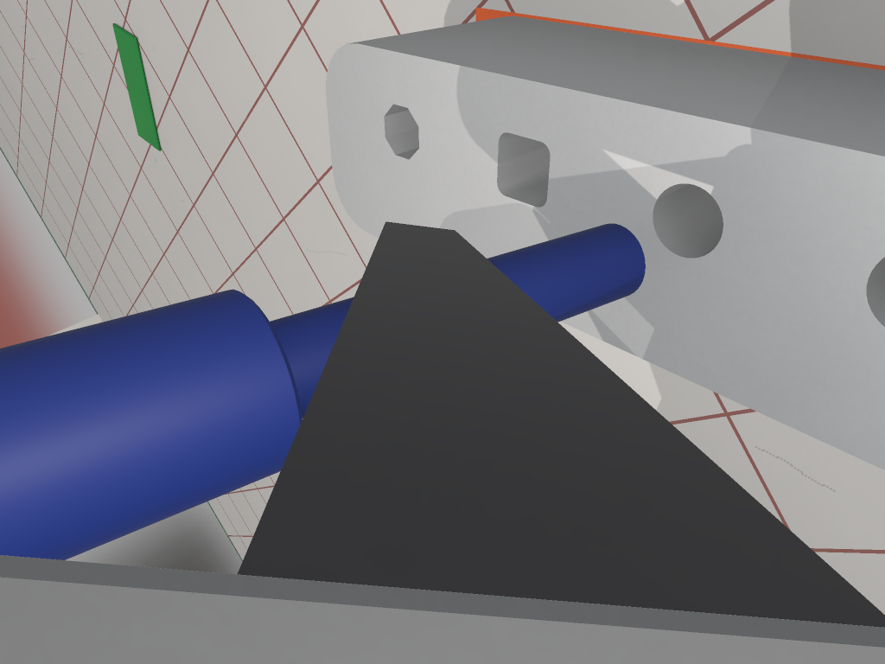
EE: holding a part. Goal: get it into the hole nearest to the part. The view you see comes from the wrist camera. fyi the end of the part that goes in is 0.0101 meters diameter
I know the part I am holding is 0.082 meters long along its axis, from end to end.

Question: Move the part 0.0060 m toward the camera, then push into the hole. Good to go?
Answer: No. Tilt the part's tail end 7° down in the image and 3° toward the camera, pivoting on its tip. Then make that move, and push it straight in.
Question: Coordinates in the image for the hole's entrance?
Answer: (686, 221)
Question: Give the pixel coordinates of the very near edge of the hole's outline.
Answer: (717, 204)
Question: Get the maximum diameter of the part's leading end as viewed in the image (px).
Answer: 53 px
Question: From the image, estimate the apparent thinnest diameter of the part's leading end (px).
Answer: 40 px
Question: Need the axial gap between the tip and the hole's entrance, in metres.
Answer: 0.0080 m
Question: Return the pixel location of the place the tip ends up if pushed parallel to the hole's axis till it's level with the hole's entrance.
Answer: (654, 240)
